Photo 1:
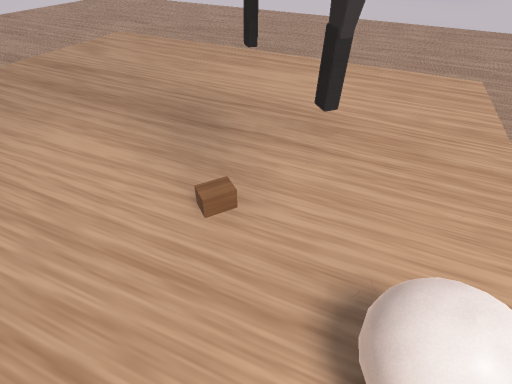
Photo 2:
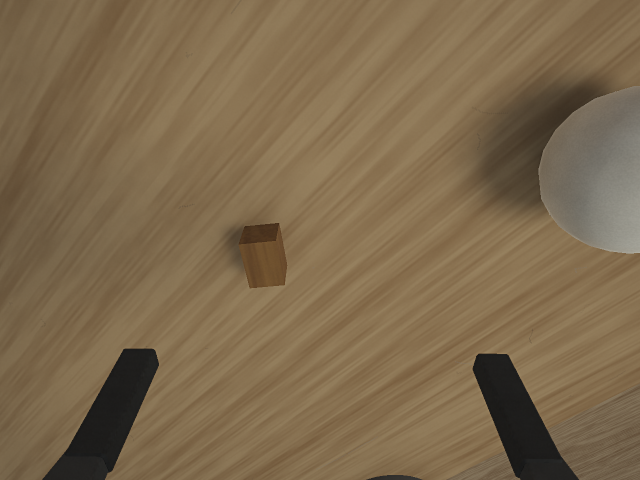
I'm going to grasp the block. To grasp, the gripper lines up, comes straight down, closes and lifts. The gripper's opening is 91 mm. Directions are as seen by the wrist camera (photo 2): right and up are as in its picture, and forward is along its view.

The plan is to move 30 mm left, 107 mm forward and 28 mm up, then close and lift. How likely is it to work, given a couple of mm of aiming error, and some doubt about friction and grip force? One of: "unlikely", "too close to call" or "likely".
likely

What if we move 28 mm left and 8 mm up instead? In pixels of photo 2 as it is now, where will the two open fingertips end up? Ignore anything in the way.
(59, 329) and (375, 334)

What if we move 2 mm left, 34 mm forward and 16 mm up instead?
(188, 288) and (432, 292)

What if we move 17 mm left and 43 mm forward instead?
(157, 325) and (388, 328)
